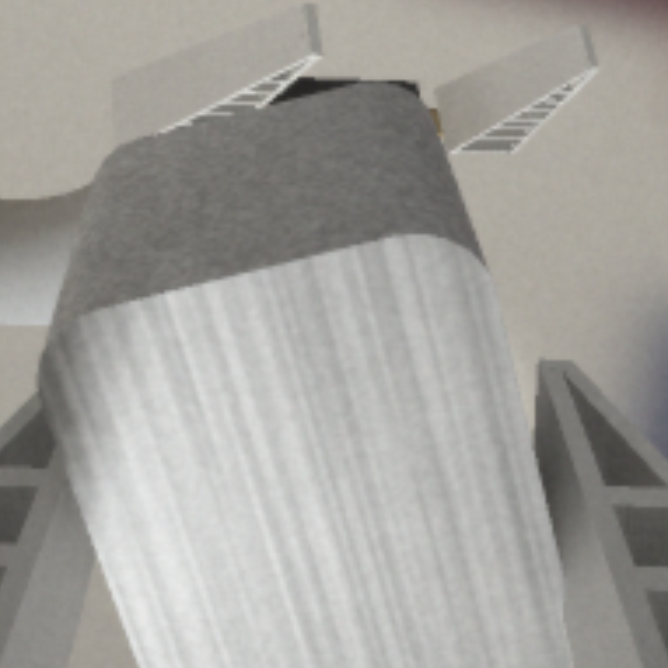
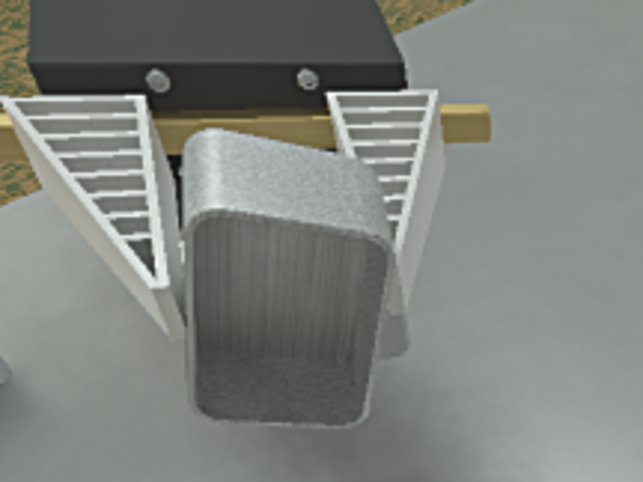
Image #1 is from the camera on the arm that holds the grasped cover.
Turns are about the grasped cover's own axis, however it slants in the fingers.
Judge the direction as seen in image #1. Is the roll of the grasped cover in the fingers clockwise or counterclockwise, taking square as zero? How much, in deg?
counterclockwise, 14°

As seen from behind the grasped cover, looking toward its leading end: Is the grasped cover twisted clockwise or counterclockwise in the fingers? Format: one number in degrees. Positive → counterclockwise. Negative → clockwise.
14
